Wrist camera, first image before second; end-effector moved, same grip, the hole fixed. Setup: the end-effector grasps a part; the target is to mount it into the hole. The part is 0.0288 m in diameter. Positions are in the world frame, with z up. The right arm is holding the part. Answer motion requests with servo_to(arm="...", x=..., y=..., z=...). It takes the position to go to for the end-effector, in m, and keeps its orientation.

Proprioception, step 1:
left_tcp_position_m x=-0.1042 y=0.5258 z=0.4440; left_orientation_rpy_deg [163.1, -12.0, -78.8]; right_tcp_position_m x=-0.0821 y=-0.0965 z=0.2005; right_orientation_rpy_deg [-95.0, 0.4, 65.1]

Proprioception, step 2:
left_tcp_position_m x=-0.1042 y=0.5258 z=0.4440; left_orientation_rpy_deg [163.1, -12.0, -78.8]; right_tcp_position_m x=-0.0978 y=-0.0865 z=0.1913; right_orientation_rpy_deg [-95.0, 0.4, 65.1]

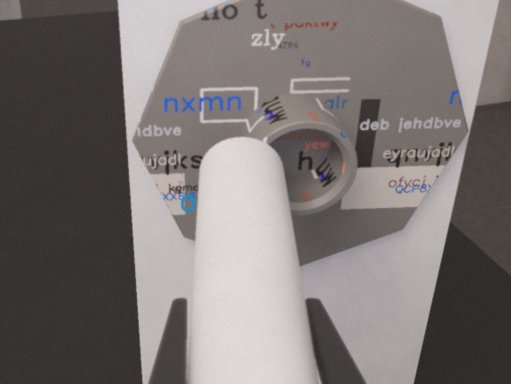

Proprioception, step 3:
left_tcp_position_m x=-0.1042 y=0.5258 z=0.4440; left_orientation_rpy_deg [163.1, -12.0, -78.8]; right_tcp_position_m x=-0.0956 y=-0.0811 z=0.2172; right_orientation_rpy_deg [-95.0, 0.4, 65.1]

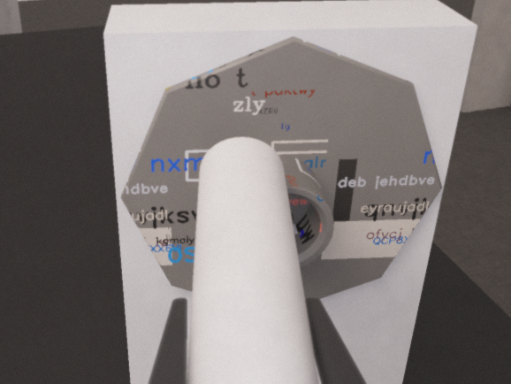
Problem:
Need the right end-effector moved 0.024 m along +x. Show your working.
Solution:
Now at x=-0.0956 y=-0.0811 z=0.2172
Move by x=0.0240 y=0.0000 z=0.0000
x: -0.0956 + 0.0240 = -0.0716
y: -0.0811 + 0.0000 = -0.0811
z: 0.2172 + 0.0000 = 0.2172
Final answer: servo_to(arm="right", x=-0.0716, y=-0.0811, z=0.2172)
